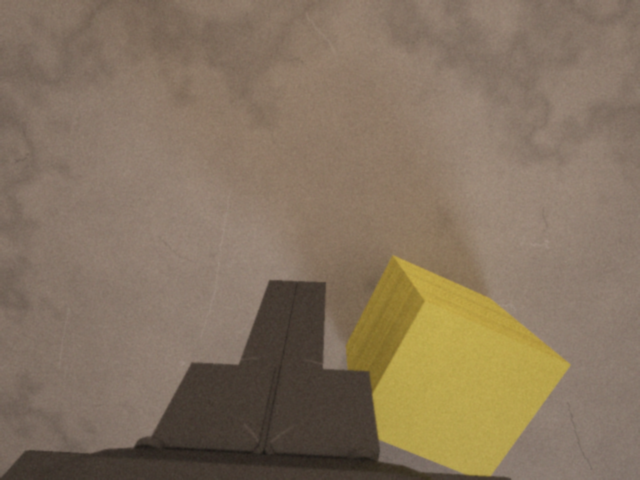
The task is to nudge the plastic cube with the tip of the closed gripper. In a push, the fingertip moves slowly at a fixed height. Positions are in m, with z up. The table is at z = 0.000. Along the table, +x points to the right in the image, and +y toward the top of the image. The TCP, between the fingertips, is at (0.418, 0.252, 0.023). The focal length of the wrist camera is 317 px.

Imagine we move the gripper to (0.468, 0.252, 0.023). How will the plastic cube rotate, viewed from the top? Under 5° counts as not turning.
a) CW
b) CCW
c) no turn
a

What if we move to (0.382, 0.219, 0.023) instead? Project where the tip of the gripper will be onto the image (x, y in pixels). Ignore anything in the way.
(209, 376)
